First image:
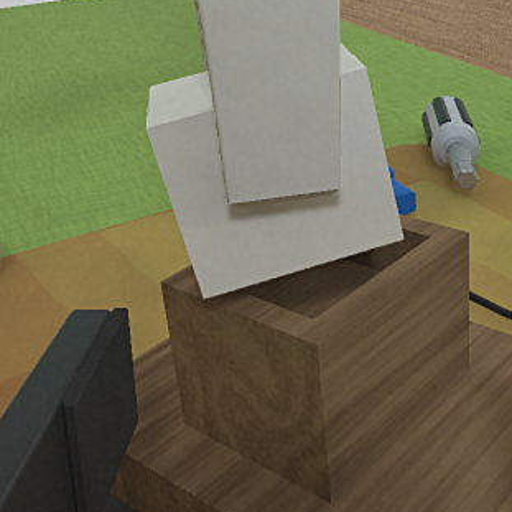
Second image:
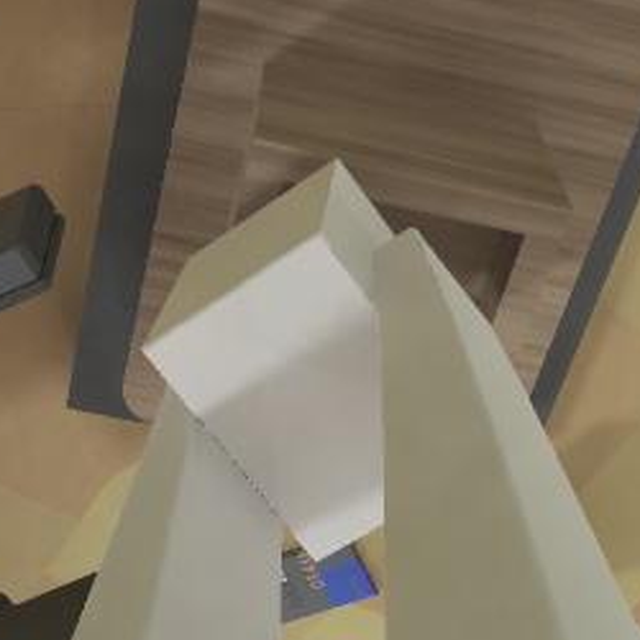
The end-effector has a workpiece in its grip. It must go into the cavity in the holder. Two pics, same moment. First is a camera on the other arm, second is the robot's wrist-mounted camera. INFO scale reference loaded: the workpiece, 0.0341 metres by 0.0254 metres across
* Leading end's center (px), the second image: (334, 303)
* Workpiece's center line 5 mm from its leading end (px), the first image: (287, 214)
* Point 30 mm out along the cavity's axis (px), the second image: (391, 411)
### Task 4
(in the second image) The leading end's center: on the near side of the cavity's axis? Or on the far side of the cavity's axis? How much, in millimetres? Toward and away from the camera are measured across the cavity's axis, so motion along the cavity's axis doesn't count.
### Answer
Near side, 1.6 mm
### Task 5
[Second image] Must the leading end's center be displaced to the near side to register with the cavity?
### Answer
No
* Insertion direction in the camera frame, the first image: [0.06, 0.92, 0.39]
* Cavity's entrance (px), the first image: (320, 256)
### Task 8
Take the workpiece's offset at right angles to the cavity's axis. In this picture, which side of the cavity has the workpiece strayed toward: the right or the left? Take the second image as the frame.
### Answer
It has strayed toward the left.
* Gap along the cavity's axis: 6.6 mm
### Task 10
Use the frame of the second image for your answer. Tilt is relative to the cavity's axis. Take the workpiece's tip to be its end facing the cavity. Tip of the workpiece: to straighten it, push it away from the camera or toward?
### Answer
Toward
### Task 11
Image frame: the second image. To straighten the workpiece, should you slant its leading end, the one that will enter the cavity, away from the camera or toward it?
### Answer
toward
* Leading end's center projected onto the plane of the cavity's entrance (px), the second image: (334, 279)
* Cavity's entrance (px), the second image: (381, 287)
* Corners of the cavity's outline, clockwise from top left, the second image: (283, 180), (525, 234), (470, 384), (243, 337)
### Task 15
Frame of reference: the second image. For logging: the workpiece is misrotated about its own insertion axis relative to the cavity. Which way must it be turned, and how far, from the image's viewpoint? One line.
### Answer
counterclockwise 40 degrees
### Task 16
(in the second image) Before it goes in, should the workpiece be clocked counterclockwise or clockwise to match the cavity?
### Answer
counterclockwise
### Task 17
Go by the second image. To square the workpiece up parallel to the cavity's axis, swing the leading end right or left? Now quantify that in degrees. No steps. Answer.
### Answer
Left, 4 deg
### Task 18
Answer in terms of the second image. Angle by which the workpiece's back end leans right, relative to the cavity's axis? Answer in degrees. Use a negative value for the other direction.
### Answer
-4
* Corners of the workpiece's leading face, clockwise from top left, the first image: (198, 237), (369, 187), (404, 240), (204, 300)
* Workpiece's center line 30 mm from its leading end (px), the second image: (318, 404)
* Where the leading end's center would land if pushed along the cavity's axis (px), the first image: (297, 271)
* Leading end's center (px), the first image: (294, 239)
